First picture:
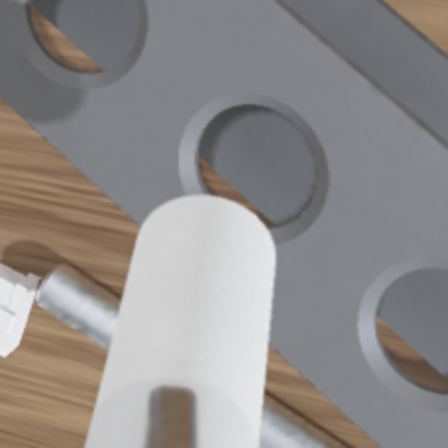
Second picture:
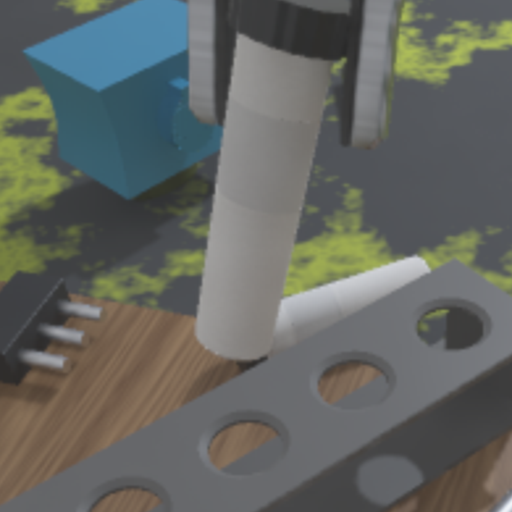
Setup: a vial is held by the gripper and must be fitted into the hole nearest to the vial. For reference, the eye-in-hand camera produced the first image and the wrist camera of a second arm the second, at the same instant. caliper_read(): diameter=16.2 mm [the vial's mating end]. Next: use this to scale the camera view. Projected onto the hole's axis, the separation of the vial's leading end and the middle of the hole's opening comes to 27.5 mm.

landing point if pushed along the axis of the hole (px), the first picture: (280, 175)
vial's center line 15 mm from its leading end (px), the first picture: (192, 331)
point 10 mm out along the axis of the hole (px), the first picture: (226, 193)
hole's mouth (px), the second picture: (244, 443)
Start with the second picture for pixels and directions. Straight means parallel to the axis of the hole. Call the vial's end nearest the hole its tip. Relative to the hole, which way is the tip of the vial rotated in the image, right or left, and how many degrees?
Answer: Left, 19.1 degrees
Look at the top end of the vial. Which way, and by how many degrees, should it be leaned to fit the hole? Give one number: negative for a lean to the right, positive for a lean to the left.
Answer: +19.1°
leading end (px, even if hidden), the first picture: (206, 248)
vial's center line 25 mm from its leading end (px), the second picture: (253, 228)
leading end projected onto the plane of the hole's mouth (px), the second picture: (251, 431)
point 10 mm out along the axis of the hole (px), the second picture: (237, 413)
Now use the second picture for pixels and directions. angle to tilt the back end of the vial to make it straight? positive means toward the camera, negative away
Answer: +7.3°
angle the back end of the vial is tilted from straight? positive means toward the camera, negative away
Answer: -7.3°
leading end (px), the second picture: (232, 341)
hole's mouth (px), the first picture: (252, 170)
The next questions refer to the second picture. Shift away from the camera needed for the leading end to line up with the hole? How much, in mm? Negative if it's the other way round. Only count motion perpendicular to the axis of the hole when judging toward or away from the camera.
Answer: -3
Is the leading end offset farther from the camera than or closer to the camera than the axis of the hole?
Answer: farther
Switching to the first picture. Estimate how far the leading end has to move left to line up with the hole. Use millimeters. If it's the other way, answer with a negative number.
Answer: 4
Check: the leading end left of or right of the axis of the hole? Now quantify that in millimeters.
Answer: 4 mm right
